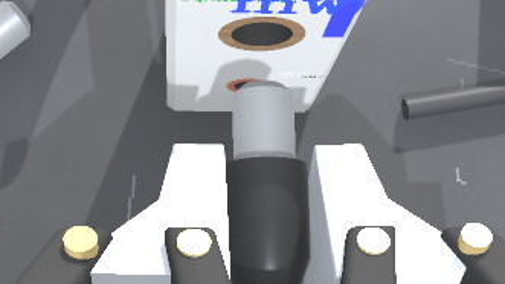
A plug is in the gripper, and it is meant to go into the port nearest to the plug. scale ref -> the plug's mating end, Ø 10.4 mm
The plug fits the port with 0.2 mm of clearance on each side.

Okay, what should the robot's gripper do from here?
It's lined up and straight, so guide it straight in.

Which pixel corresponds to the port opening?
(261, 34)

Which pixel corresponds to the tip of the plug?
(262, 87)

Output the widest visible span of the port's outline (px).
62

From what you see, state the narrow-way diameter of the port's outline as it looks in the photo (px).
24

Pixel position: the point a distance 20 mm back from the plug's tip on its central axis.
(265, 202)

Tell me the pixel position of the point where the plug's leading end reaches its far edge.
(263, 94)

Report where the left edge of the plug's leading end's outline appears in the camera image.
(241, 87)

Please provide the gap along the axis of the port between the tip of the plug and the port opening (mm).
9.8

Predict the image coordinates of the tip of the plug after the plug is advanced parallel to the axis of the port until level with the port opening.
(261, 34)

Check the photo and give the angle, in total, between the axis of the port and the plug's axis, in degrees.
0
